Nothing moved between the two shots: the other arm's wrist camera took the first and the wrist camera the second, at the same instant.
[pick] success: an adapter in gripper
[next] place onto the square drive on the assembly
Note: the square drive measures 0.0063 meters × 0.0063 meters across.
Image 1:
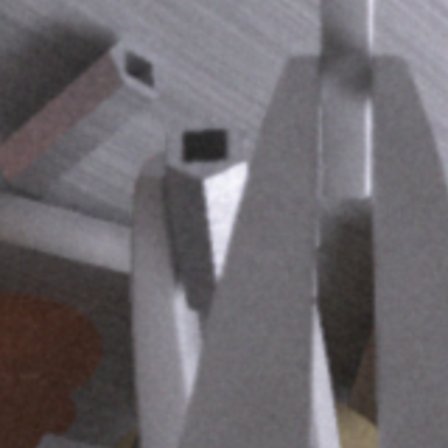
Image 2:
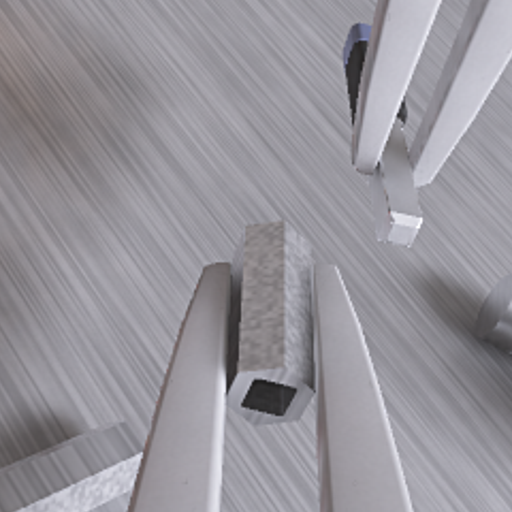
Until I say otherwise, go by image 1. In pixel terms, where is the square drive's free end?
(345, 186)

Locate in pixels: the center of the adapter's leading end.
(204, 145)

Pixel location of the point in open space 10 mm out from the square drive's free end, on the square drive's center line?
(345, 234)

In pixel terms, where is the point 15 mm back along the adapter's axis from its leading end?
(212, 212)

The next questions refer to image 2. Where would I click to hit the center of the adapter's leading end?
(271, 248)

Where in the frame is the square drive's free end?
(400, 234)

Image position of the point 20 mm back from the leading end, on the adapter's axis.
(270, 328)

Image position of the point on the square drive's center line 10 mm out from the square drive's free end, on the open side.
(407, 270)

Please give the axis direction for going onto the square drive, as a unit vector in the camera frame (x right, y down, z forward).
[0.02, -0.66, 0.75]

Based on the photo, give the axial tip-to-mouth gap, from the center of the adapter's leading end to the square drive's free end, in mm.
0.3

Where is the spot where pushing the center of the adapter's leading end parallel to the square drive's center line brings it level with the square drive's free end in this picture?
(271, 247)

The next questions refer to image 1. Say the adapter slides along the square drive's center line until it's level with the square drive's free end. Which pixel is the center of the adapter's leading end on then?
(204, 144)

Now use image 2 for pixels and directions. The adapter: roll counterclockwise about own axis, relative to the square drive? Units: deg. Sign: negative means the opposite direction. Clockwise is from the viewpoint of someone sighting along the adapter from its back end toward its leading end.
-5

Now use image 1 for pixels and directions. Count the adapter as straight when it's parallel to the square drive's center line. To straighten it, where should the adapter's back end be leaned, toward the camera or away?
It should be leaned toward the camera.

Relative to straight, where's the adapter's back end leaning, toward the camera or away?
It's leaning away from the camera.
